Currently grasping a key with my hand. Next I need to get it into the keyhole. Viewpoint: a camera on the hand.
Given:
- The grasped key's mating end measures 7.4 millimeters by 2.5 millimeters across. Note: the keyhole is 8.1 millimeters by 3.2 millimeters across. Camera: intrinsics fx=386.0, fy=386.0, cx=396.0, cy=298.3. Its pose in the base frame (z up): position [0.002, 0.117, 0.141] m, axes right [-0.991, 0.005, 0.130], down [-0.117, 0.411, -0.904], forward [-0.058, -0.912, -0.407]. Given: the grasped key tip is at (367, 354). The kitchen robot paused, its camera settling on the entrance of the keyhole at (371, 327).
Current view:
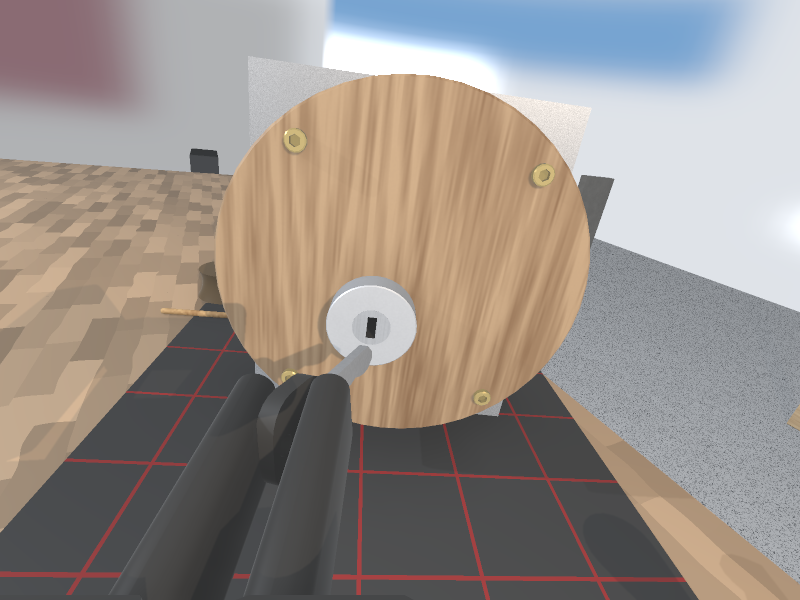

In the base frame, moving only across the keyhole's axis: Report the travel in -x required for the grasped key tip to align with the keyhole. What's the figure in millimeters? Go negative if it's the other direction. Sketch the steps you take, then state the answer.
Move right ≈ 0.1 mm, along [-1.00, 0.00, 0.00]
Move away from the camera ≈ 3.8 mm, along [0.00, 0.00, -1.00]
x: 0.1 × -1.0 + 3.8 × 0.0 = -0.1 mm
Answer: +0.1
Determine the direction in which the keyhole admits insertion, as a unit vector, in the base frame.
[0.00, -1.00, 0.00]
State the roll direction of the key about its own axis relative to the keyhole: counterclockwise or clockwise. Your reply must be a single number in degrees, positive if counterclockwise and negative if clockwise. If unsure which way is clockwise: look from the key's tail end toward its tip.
+7
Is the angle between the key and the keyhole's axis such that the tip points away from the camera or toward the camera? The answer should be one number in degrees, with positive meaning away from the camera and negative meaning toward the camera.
+8
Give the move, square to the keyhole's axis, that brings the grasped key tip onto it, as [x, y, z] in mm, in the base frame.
[-0.1, 0.0, -3.8]
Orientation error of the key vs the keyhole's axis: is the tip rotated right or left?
Right
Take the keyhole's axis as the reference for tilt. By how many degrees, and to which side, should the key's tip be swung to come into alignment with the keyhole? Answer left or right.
19 degrees, left
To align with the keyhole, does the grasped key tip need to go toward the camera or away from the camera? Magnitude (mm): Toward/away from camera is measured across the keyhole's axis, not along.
Away, 3.8 mm
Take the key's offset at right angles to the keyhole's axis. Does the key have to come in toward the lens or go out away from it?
out
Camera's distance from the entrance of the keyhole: 13.3 cm
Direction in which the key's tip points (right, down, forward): [0.30, -0.23, 0.93]
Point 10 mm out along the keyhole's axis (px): (369, 342)
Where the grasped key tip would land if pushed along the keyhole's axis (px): (372, 318)
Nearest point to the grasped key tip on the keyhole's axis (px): (366, 365)
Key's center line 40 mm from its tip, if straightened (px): (354, 466)
